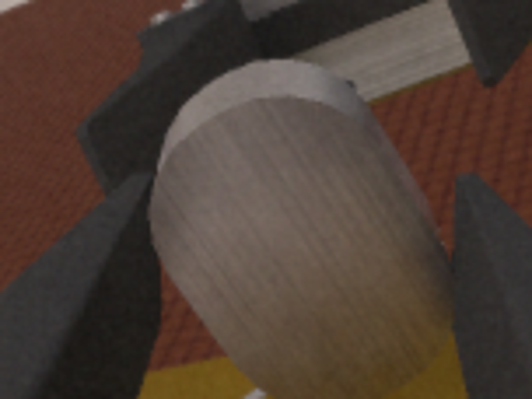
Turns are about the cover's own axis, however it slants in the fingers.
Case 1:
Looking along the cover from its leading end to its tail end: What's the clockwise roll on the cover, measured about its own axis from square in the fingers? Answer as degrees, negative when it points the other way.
+32

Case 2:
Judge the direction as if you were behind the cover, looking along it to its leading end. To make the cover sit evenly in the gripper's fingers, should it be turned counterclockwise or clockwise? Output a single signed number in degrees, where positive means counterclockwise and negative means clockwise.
-32

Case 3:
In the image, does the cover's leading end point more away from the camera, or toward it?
Away

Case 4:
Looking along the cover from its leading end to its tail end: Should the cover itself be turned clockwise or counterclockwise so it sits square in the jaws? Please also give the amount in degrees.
32 deg counterclockwise

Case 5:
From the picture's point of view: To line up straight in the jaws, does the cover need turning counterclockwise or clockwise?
Clockwise
